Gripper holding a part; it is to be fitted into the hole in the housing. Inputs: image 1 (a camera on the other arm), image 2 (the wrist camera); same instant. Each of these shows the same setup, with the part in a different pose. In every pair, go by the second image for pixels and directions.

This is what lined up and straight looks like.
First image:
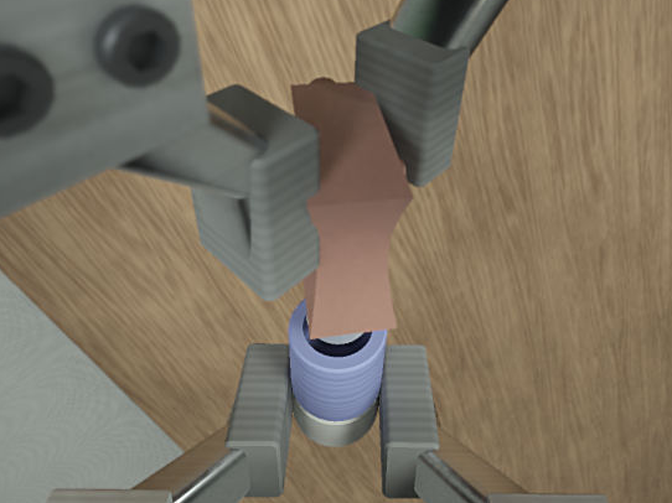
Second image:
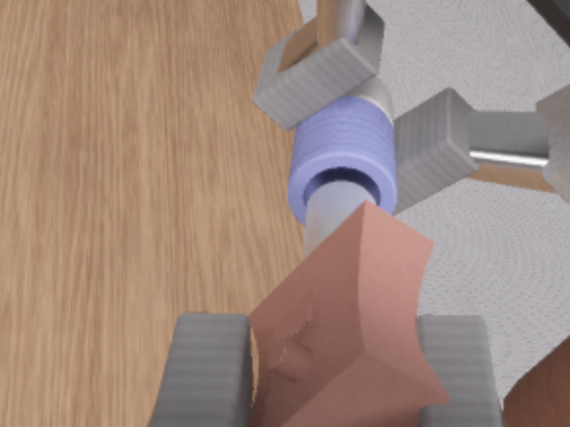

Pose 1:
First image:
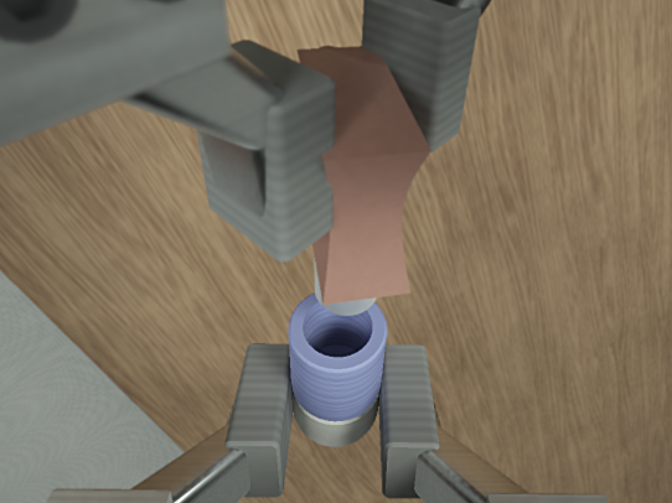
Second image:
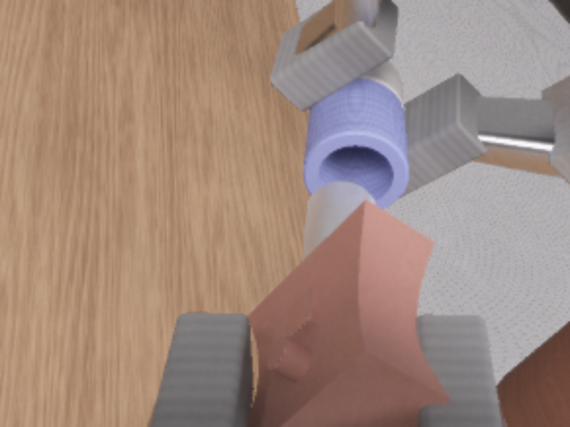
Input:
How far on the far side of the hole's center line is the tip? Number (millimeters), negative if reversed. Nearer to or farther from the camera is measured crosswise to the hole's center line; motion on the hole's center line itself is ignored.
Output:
0
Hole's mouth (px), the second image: (355, 176)
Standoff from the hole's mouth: 7 mm

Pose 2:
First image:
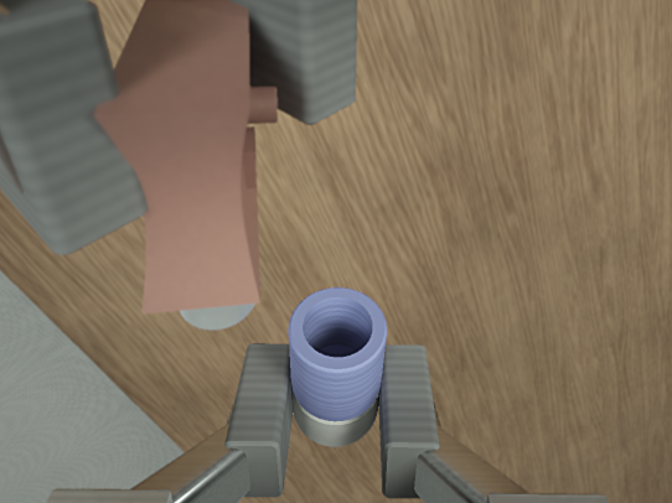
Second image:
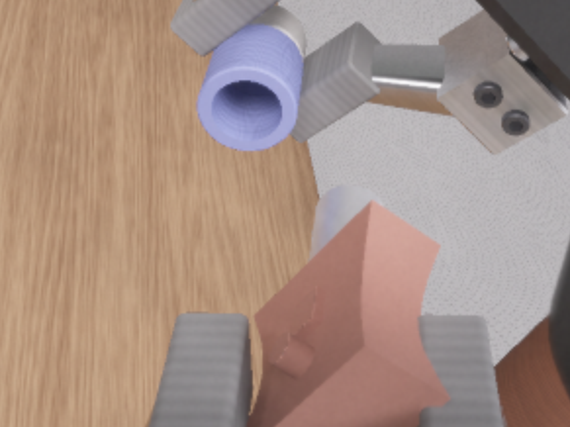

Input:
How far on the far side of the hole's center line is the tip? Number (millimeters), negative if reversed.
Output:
4
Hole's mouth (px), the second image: (246, 111)
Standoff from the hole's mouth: 18 mm

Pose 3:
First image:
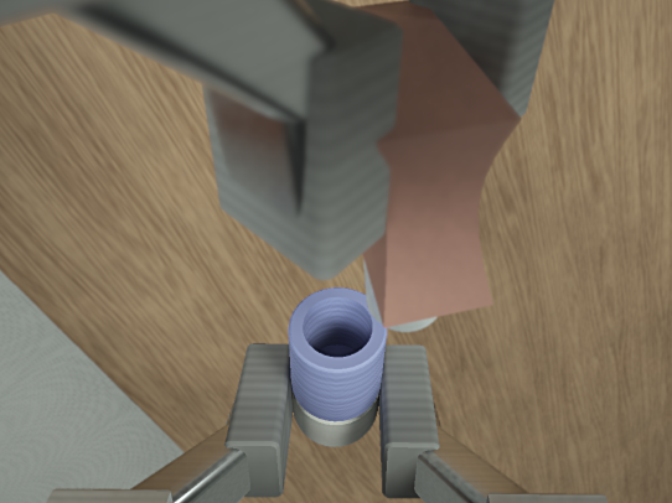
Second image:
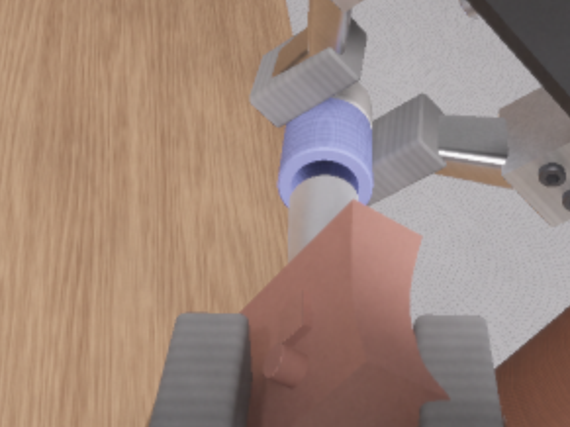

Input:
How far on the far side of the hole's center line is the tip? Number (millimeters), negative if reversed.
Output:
-13
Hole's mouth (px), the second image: (324, 187)
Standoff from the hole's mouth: 19 mm

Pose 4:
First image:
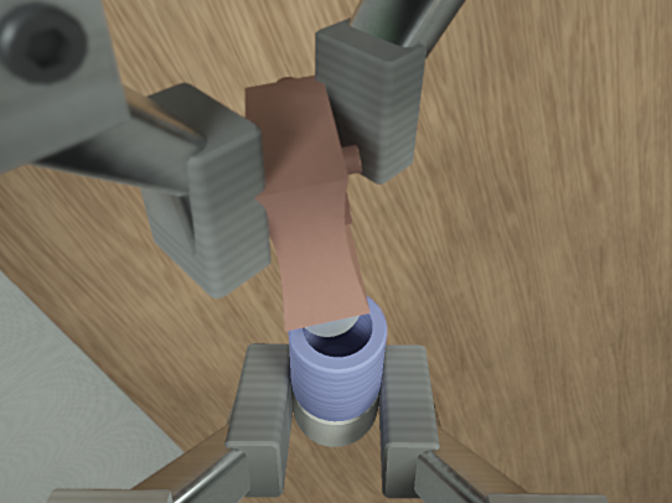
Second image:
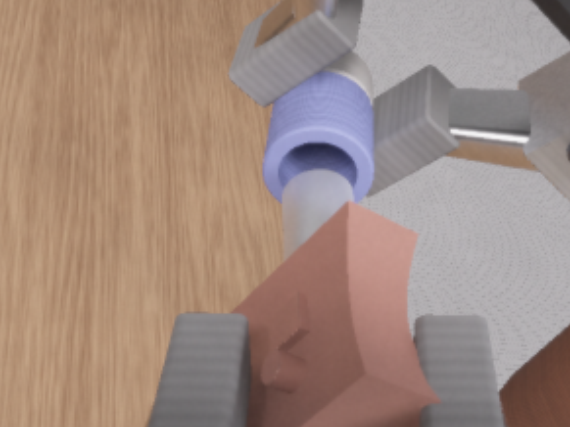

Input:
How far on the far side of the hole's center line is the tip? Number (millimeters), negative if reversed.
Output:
2
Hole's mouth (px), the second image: (317, 173)
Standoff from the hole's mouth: 2 mm
